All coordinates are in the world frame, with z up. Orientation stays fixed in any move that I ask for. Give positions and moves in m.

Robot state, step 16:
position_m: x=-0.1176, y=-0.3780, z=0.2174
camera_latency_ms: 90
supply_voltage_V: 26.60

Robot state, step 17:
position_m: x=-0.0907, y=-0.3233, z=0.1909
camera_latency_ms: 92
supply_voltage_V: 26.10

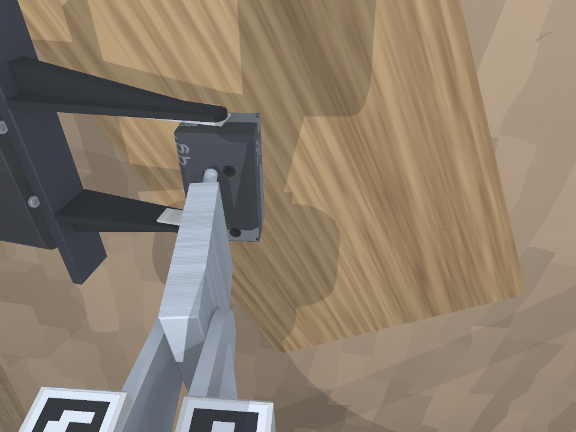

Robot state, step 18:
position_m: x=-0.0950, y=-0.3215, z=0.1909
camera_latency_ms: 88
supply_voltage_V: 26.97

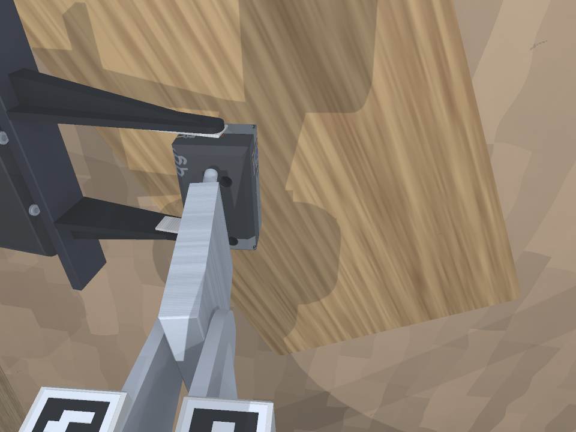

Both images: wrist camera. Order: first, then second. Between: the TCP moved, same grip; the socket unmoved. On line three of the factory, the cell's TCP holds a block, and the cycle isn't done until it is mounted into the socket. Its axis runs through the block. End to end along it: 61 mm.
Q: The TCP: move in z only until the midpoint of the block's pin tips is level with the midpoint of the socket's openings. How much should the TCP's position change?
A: x=0.0000, y=0.0000, z=-0.0038

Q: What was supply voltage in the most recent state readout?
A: 26.97 V
